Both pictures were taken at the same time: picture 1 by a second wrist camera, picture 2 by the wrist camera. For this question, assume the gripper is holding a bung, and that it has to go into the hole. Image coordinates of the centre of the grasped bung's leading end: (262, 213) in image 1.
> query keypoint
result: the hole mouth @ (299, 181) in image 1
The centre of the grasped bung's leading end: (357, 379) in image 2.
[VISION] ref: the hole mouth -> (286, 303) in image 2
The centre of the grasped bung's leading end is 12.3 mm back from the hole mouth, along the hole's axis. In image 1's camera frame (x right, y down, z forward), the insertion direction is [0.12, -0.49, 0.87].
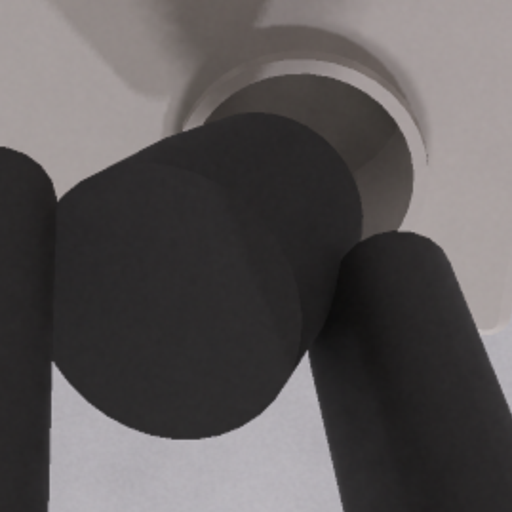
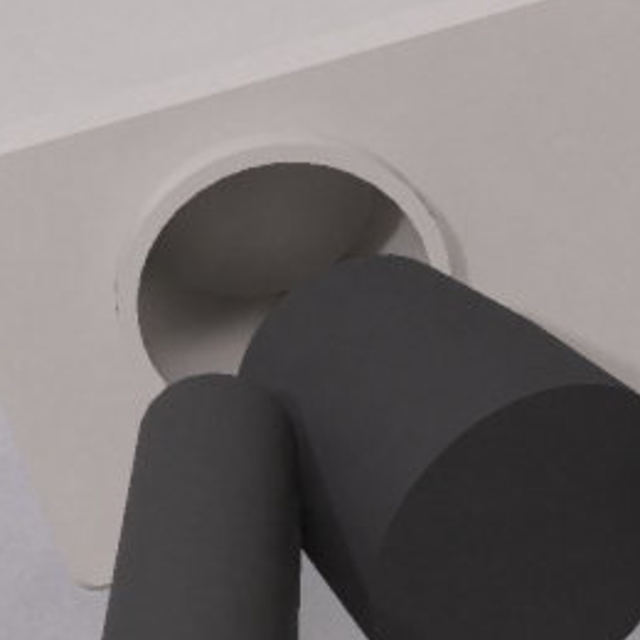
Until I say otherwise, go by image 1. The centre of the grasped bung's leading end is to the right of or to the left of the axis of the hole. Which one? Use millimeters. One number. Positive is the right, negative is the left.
-3.4

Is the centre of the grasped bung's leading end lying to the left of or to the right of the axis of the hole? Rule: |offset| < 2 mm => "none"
Left

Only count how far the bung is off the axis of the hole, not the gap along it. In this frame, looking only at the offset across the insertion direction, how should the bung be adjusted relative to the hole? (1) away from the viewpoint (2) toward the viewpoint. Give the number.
1

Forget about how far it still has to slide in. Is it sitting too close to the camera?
Yes

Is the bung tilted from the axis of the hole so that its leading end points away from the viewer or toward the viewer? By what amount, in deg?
Away, 5°

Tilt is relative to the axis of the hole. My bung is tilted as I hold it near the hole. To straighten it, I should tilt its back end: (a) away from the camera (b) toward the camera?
a
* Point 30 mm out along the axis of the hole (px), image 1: (290, 316)
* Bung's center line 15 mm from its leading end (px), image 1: (208, 262)
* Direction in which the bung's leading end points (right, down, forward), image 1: [0.40, -0.36, 0.84]
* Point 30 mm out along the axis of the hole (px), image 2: (344, 493)
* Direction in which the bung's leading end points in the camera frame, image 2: [-0.47, -0.50, 0.73]
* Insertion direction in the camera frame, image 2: [-0.18, -0.53, 0.82]
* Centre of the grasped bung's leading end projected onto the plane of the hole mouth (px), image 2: (332, 308)
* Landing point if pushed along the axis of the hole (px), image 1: (268, 164)
